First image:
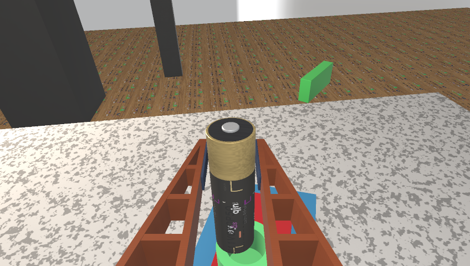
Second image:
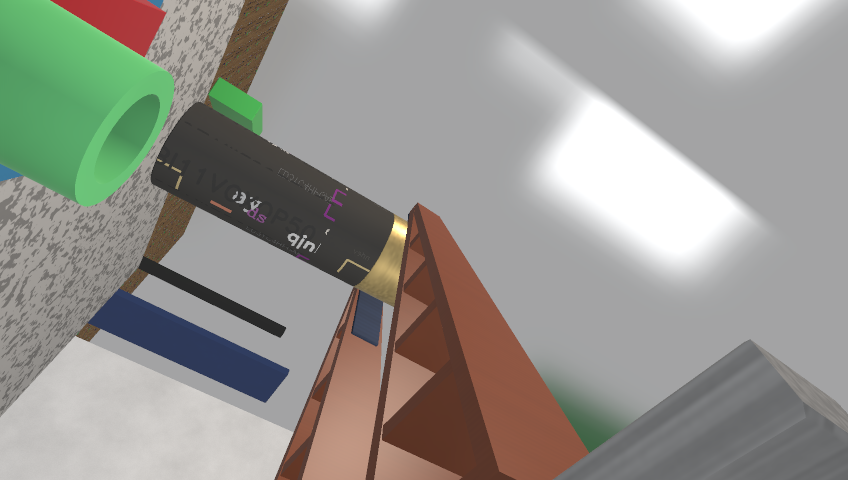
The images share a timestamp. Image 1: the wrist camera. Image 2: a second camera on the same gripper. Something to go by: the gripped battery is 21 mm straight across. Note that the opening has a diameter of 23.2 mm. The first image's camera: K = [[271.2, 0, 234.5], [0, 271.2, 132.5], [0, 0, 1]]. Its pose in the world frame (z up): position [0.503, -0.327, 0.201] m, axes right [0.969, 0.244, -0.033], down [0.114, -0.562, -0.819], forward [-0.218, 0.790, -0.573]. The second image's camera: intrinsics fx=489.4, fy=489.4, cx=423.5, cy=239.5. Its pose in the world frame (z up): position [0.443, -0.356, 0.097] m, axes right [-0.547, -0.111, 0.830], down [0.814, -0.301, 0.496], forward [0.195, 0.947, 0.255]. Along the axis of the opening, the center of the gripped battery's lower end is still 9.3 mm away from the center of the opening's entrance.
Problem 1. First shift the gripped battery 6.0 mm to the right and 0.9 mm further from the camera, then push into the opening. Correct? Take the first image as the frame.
No. Tilt the gripped battery's back end 3° nearer to the camera, pivoting on its tip. Then make that move, and push it straight in.
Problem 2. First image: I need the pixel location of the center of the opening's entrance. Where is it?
(245, 244)
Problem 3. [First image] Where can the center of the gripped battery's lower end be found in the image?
(235, 237)
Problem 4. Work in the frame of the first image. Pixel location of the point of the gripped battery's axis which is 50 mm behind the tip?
(232, 166)
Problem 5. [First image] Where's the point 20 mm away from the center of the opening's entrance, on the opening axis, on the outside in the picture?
(245, 223)
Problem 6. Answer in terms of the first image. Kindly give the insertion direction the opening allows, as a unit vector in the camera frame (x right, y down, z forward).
[0.03, 0.82, 0.57]
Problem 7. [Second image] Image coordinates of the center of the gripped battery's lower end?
(175, 142)
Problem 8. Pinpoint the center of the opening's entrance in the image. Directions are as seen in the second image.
(129, 139)
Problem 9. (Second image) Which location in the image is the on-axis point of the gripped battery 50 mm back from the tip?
(370, 248)
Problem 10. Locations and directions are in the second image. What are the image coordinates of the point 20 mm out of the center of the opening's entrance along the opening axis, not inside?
(213, 186)
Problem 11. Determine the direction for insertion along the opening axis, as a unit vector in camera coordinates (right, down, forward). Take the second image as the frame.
[-0.83, -0.50, -0.26]
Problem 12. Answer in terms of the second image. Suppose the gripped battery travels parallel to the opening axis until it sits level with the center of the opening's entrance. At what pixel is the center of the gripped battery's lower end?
(134, 118)
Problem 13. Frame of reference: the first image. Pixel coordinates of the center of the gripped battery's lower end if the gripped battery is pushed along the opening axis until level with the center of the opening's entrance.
(235, 246)
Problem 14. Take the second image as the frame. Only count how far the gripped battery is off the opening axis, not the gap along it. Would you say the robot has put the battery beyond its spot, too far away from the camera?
No
